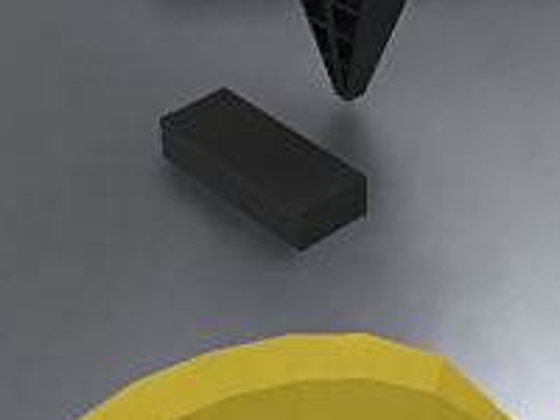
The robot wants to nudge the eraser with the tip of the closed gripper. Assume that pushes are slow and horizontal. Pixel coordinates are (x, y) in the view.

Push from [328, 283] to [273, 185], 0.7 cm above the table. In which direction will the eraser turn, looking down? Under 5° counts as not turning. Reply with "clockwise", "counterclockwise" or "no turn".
no turn
